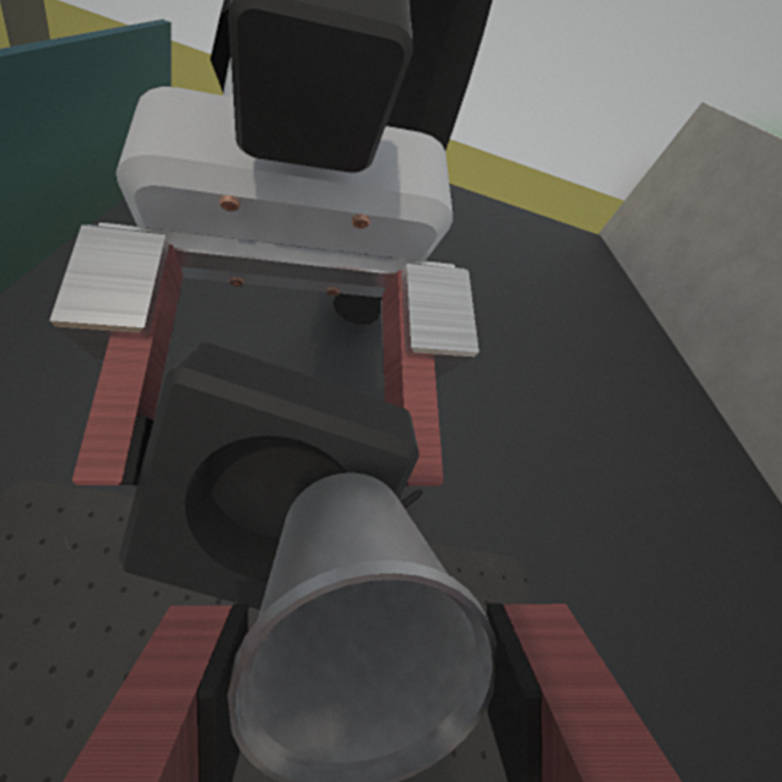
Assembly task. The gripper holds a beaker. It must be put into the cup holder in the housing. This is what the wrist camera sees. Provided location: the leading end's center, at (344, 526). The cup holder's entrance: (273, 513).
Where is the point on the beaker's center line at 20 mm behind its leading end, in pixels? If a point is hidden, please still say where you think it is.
(358, 617)
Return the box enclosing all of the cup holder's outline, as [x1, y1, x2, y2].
[185, 435, 361, 582]
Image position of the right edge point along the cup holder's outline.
(360, 525)
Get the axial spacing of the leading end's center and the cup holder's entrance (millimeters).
4.0 mm
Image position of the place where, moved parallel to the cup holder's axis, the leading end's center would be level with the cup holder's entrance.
(345, 511)
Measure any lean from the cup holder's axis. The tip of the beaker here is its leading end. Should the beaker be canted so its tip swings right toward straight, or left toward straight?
Right
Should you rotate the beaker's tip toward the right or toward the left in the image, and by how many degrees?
Toward the right, 8°
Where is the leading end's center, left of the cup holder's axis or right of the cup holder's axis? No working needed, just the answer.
right
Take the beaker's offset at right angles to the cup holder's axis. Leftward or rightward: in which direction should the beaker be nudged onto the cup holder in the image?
Leftward
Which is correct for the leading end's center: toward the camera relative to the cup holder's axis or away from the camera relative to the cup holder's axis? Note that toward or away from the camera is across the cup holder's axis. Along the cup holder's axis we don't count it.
toward
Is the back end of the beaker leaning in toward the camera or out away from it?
toward
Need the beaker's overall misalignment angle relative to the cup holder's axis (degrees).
9°
